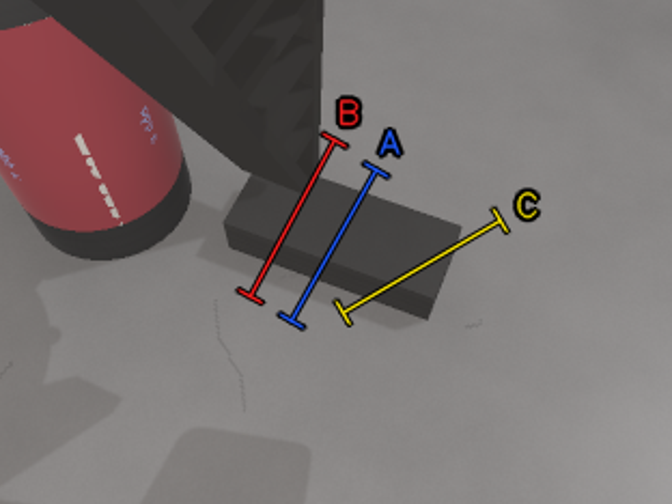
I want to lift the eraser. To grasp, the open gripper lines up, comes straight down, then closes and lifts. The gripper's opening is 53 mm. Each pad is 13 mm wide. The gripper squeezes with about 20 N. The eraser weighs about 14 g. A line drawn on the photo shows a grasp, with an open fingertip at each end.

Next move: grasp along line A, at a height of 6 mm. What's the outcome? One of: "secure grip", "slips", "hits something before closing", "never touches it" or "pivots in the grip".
secure grip
